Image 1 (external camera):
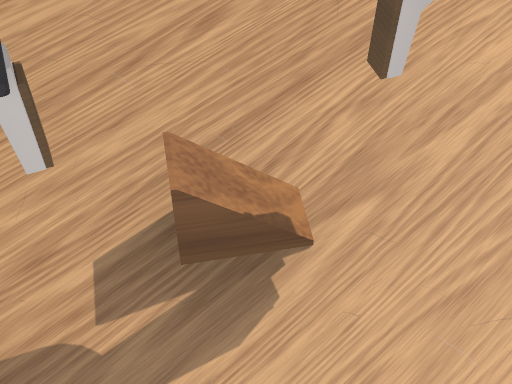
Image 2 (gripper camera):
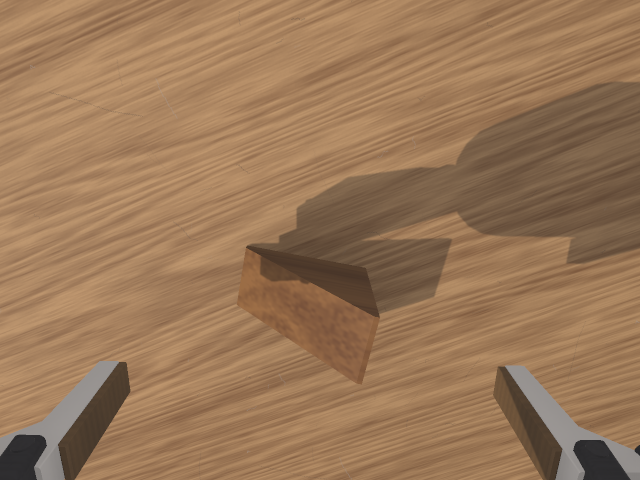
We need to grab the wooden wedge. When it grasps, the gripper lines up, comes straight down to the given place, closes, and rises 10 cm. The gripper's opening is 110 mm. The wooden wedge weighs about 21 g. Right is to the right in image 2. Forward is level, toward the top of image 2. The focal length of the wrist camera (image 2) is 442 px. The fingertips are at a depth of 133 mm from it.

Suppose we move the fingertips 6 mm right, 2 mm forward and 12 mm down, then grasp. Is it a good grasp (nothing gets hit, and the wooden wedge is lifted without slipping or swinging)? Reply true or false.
false

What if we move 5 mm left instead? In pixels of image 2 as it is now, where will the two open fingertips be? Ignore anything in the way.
(111, 376) and (476, 380)

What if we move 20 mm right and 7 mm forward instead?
(194, 354) and (565, 358)

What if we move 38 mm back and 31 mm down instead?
(174, 411) and (452, 414)

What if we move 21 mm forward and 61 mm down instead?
(181, 244) and (445, 248)
